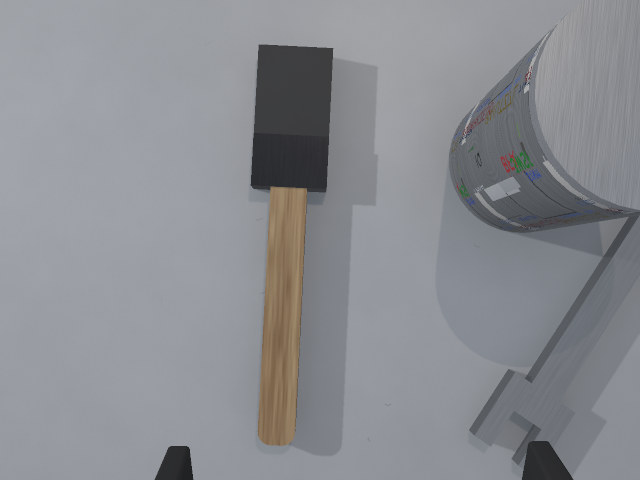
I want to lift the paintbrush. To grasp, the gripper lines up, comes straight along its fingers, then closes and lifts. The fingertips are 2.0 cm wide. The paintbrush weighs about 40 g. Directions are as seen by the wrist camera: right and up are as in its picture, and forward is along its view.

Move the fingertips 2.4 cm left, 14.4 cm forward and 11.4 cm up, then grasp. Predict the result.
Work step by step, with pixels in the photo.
Open fingertips: [212, 124] and [367, 123]
Their height above the table: 1.1 cm
Way in: clear.
The fingers overlap it by 0.7 cm from their tips.
Width at the pads: 3.7 cm
Once gripped, the pads press on it head-on.
Weight: about 40 g
Center of mass: [288, 209]
The pads can hold that.
Answer: It's held firmly, and lifts cleanly.

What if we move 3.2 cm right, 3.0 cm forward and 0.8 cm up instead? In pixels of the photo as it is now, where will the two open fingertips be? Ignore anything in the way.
[328, 405] and [595, 402]

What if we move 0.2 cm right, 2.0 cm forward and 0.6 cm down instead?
[220, 467] and [503, 463]

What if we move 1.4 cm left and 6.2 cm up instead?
[135, 212] and [464, 209]
